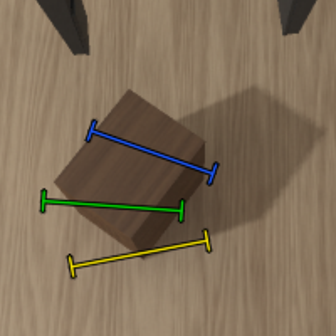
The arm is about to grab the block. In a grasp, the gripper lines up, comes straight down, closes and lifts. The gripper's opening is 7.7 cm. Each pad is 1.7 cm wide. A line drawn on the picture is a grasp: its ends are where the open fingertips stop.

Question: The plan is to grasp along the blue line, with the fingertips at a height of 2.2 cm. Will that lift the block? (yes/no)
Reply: yes
